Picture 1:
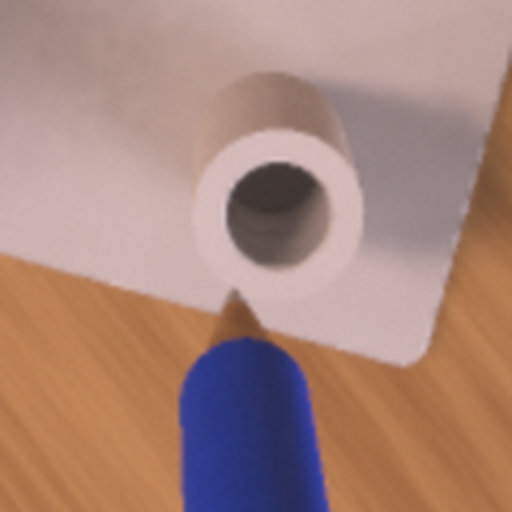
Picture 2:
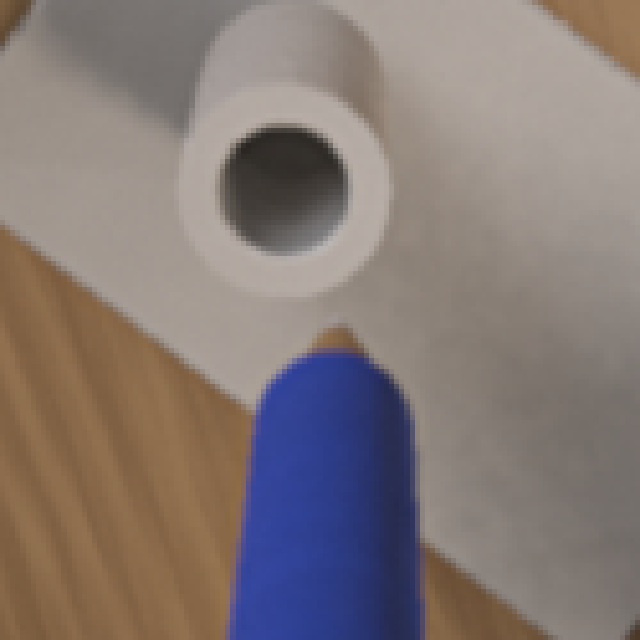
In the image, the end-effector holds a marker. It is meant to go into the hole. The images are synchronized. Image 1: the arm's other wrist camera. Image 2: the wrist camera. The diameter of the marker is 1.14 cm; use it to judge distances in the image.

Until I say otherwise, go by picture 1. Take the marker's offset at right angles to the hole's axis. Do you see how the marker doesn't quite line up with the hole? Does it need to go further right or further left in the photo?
It needs to go further right.
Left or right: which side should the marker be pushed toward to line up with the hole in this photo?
right
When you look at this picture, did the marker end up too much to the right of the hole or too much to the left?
left
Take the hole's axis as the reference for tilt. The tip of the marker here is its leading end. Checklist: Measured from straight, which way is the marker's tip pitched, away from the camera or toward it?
The tip is pitched 4° toward the camera.
